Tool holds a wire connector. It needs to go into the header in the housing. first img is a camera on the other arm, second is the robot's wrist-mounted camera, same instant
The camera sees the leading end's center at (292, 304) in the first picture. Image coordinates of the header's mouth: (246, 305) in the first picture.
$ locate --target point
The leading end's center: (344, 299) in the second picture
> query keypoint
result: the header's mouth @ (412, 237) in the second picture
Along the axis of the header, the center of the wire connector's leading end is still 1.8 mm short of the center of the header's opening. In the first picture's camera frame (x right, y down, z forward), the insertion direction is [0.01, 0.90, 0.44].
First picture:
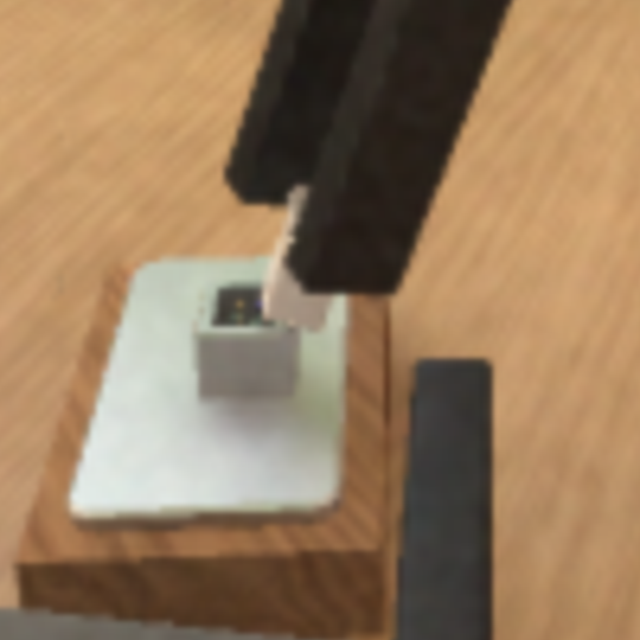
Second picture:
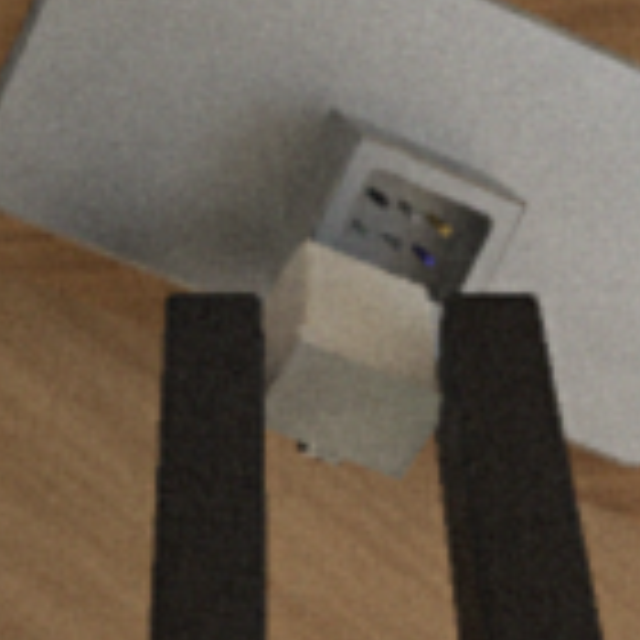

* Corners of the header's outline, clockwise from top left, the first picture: (218, 286), (280, 284), (274, 324), (210, 326)
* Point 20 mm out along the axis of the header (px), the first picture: (235, 175)
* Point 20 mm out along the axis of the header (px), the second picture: (482, 306)
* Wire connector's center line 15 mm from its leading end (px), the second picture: (351, 409)
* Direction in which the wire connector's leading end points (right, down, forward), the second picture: [0.00, -0.53, 0.85]
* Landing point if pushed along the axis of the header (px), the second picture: (339, 293)
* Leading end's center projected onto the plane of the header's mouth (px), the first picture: (293, 316)

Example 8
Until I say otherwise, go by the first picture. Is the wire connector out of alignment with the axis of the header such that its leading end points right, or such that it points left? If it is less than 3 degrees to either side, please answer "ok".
Left

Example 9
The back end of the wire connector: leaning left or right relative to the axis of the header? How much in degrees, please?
Right, 21 degrees

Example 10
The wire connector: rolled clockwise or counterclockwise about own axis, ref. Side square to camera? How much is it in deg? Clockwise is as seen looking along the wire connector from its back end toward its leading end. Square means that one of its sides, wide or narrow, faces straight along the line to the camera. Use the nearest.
Unclear from this view: probably between 18 degrees clockwise and 17 degrees counterclockwise. I'd look again from closer, or from another side.

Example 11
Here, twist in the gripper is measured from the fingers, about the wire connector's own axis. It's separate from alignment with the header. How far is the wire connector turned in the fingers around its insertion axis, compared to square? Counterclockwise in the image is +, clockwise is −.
-26°

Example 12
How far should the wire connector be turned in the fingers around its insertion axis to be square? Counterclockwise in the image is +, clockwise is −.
26°

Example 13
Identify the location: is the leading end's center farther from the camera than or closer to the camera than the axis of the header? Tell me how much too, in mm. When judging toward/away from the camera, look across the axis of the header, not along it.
Closer, 4.5 mm

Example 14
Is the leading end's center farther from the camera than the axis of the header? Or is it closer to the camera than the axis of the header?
Closer

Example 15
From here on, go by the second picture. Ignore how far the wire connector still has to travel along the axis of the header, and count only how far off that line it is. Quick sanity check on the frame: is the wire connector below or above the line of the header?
Below

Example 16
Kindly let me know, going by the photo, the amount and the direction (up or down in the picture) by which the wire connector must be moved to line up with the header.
Up, 4.5 mm
